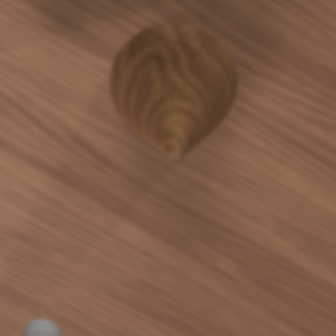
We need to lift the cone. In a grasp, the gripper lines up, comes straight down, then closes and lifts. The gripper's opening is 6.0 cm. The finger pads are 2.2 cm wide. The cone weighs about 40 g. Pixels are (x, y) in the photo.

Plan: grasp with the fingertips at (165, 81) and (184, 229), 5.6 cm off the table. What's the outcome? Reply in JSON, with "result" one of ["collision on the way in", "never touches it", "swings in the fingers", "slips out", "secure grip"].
{"result": "secure grip"}
